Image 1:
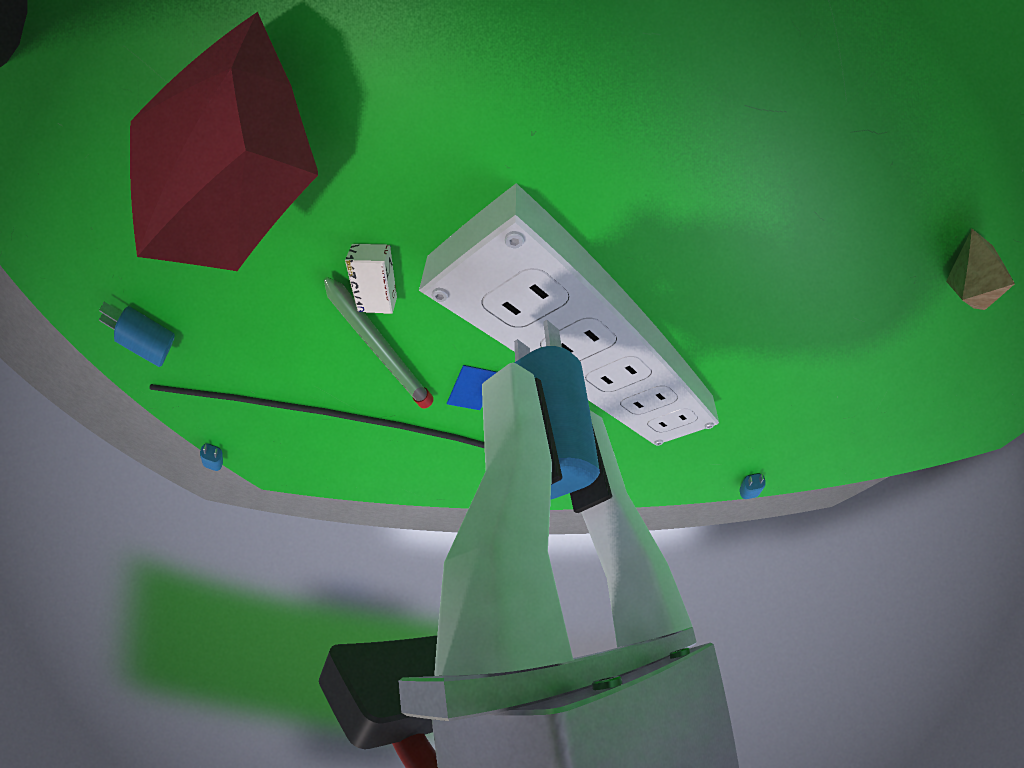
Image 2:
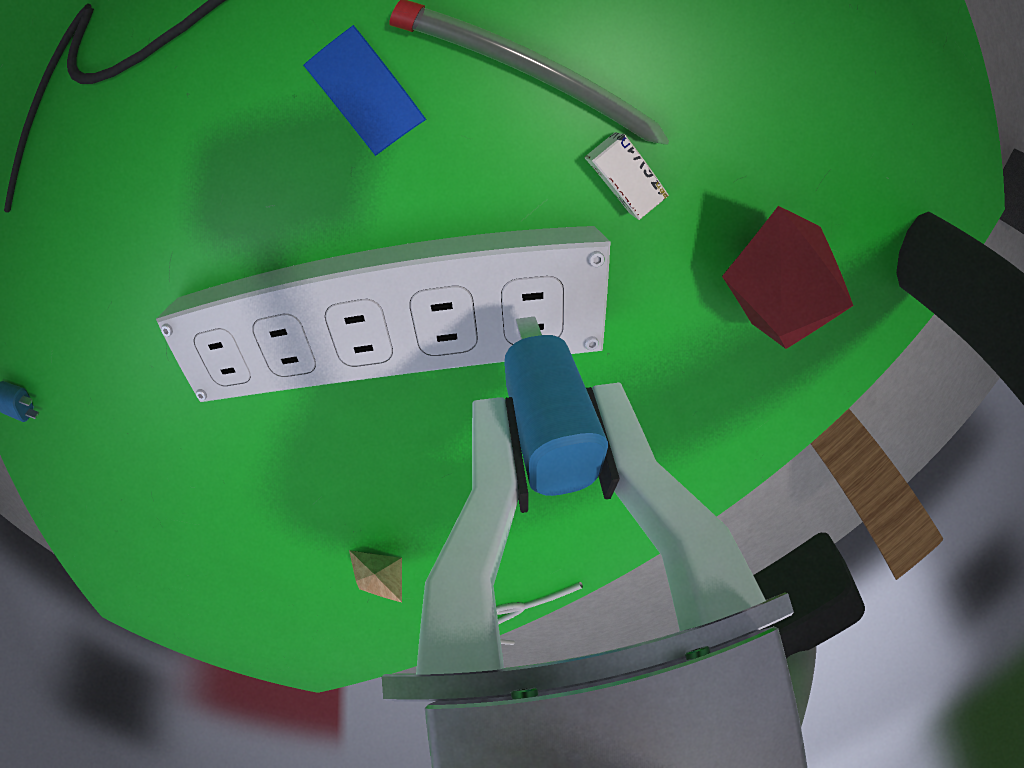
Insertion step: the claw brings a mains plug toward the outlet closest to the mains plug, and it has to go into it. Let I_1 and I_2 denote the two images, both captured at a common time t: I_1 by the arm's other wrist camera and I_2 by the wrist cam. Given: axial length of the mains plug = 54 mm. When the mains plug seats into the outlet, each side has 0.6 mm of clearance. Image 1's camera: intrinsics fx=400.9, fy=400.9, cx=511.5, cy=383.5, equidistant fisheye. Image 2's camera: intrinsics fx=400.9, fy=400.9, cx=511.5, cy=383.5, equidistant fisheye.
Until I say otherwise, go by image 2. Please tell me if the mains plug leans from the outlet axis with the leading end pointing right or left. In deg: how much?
Left, 1°
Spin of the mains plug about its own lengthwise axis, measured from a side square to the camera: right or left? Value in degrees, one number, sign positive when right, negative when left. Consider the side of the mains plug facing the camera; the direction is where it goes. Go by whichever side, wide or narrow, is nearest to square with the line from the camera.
+13
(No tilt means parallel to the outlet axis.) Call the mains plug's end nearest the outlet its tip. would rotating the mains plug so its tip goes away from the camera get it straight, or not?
yes
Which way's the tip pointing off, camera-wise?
Toward the camera.
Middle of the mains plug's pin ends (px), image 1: [536, 334]
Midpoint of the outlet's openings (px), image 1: [525, 300]
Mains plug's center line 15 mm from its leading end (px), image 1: [539, 369]
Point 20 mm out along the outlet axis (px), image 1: [525, 346]
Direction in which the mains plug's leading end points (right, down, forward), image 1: [-0.03, -0.79, 0.62]
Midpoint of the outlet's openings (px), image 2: [533, 312]
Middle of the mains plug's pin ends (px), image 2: [525, 334]
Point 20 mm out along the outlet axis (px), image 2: [543, 342]
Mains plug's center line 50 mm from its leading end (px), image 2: [565, 459]
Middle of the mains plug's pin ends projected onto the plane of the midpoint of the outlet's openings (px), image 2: [520, 315]
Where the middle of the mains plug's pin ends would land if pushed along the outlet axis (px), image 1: [535, 306]
